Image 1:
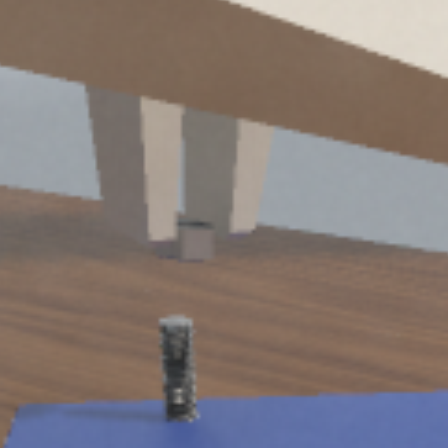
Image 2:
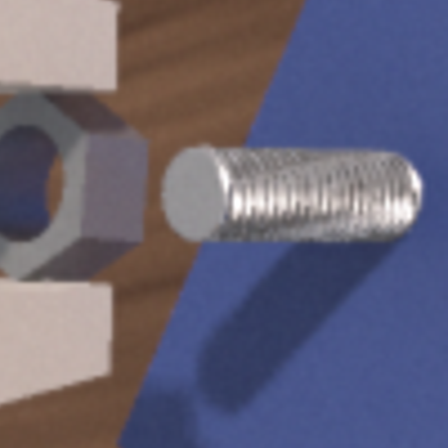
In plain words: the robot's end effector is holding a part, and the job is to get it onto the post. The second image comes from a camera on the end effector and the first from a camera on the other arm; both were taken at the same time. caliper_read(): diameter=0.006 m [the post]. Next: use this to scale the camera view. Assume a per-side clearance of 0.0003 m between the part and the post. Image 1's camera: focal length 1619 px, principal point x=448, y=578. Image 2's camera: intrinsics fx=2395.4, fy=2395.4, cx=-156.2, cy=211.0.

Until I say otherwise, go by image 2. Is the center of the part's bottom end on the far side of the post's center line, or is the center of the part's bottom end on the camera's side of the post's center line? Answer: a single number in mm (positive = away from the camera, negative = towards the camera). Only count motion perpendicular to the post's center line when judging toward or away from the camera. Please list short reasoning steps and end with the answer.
Image 2: leading end at x=87, y=190, post at x=193, y=194
Image 1: leading end at x=183, y=254, post at x=175, y=320
Let g be the gap along the axis, d the offset away from image 2's camera, and s the offset downward in image 2
s ≈ -0.1 mm
In image 2 it looks 5.9 mm out along the axis: 0.72 g + 0.7 d = 5.9
In image 1 it looks 10.8 mm out along the axis: 0.98 g + 0.18 d - 0.1 s = 10.8
Solving: g = 11.7 mm, d = -3.6 mm
Answer: -3.6
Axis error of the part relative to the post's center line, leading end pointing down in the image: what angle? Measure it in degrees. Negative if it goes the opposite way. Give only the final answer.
4
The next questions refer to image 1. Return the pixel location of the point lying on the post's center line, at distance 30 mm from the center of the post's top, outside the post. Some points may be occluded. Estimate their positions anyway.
x=166, y=140
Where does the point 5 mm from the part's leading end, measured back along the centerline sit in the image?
x=184, y=224
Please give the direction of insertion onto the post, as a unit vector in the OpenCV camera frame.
[-0.01, 0.93, 0.36]
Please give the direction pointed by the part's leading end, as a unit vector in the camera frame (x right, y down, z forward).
[-0.09, 0.93, 0.37]
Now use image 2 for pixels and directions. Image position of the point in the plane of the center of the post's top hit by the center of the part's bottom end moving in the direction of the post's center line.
x=235, y=192
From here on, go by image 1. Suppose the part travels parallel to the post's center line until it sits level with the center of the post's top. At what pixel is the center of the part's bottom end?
x=186, y=323
